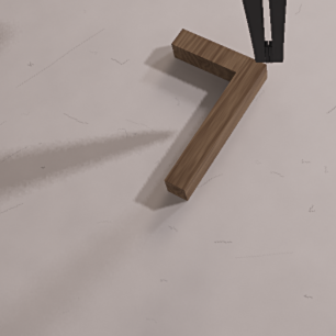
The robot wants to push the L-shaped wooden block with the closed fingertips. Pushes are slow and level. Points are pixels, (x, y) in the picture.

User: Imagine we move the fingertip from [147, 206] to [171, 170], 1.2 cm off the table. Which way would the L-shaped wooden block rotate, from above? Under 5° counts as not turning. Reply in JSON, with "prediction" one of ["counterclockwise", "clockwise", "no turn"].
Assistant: {"prediction": "no turn"}
